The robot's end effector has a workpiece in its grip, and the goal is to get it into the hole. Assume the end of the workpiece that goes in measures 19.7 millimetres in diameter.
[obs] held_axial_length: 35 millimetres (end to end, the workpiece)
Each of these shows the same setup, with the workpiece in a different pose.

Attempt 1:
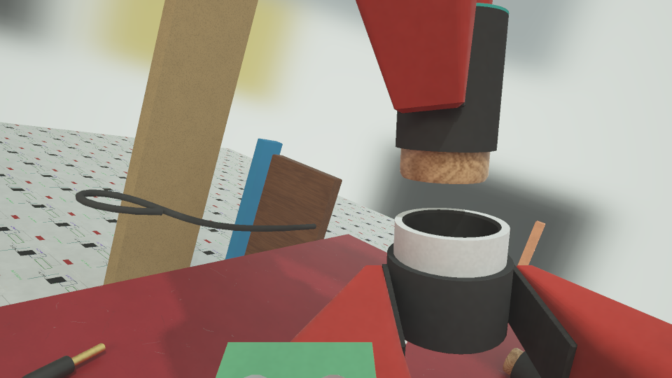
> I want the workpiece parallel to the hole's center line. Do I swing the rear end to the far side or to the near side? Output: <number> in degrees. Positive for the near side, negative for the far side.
2.1
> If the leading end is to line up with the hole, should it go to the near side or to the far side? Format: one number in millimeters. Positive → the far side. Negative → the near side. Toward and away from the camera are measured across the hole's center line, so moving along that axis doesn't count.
-4.3

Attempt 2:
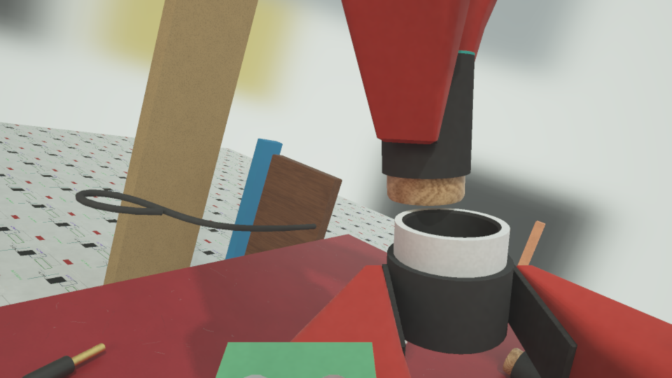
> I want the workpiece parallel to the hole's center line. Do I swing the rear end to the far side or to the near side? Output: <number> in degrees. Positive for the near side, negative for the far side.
0.4
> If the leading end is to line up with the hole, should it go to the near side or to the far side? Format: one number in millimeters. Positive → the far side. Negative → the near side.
-14.3

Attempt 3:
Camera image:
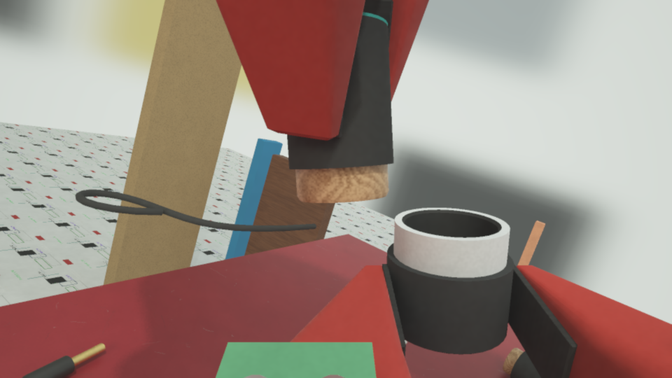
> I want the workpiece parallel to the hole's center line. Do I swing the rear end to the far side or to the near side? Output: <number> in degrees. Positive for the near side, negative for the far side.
6.4
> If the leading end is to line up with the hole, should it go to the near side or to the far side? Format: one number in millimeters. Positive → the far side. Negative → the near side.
6.1

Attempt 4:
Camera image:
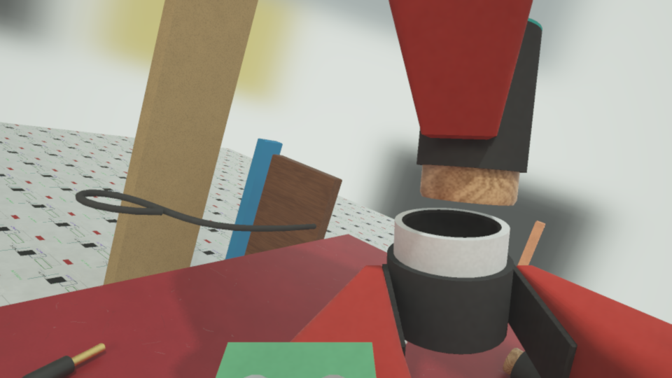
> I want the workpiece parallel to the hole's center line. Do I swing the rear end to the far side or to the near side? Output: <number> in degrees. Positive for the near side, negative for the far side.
9.9
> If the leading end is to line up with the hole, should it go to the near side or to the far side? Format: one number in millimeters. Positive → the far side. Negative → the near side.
2.3

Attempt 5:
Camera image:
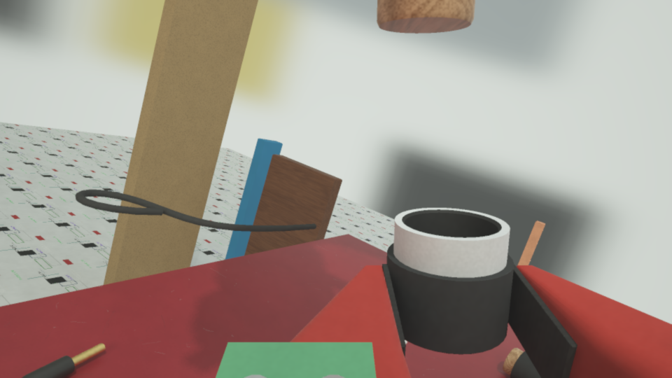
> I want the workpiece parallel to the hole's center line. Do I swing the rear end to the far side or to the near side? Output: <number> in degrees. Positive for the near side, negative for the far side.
-0.1
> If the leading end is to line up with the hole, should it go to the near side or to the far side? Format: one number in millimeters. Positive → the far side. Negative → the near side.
-0.5

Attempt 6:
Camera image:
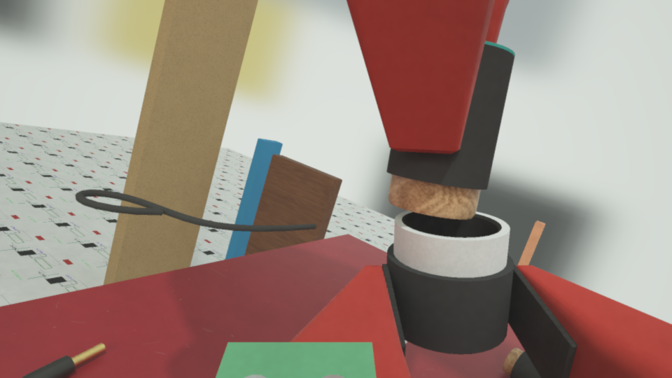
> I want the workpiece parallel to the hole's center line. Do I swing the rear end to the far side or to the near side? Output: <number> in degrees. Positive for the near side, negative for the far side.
6.4
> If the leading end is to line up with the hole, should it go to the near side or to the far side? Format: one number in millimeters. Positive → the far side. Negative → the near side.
-0.8

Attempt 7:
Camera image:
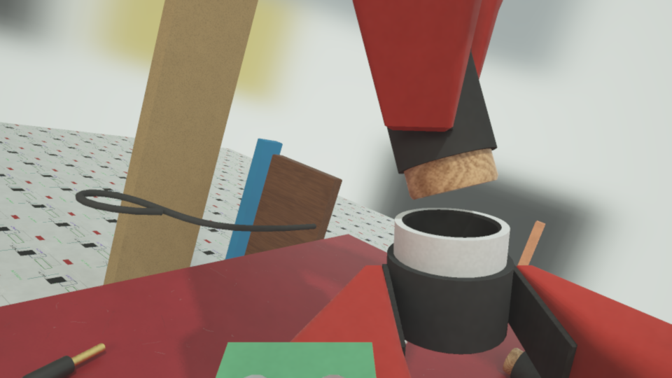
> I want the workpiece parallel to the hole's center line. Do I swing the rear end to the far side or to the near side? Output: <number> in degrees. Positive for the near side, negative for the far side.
12.6
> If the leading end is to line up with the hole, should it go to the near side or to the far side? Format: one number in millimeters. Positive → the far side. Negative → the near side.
-2.3

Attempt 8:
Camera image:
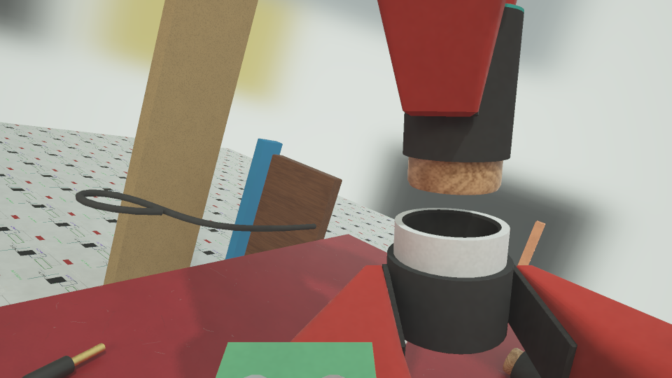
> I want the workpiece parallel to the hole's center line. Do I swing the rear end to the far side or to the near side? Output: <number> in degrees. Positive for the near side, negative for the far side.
0.0
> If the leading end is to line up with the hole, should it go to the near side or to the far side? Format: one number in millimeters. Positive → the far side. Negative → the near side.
0.0
